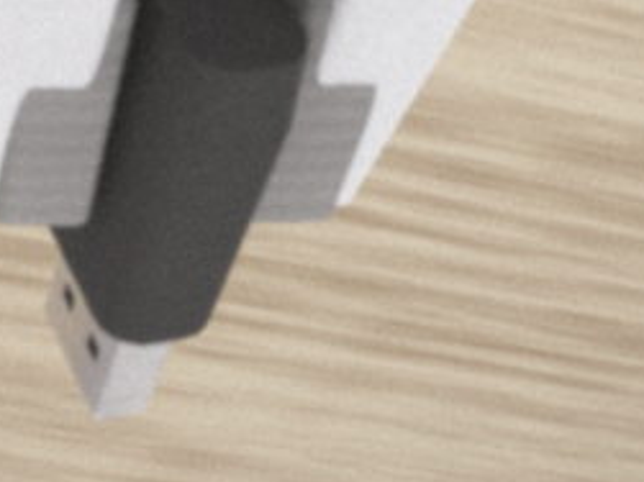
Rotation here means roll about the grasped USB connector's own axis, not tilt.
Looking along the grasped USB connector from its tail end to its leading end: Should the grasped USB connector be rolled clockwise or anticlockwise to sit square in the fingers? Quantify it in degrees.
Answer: Clockwise, 13°

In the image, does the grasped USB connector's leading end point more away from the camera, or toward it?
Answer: Away

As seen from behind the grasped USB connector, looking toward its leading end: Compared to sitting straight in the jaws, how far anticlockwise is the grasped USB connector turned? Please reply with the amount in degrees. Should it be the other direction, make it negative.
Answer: 13
